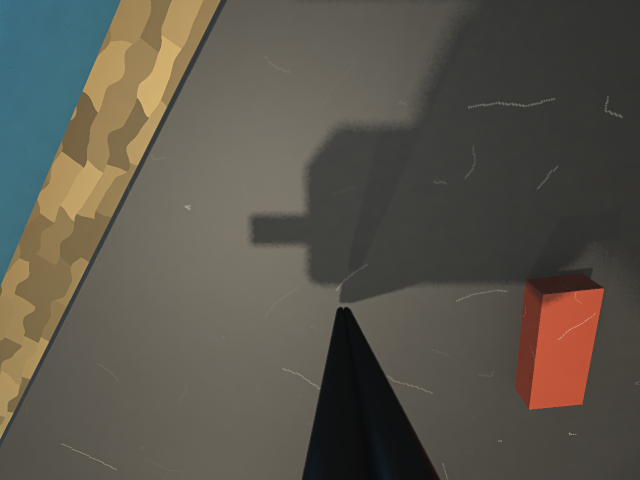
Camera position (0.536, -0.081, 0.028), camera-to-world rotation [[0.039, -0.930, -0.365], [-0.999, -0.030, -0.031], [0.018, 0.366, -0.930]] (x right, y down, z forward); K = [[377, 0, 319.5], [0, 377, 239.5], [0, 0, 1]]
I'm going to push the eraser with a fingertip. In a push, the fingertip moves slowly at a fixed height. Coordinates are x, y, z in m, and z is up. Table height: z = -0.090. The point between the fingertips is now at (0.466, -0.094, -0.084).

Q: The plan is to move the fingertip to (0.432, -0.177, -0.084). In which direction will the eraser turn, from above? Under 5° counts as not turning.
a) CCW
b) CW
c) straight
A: a
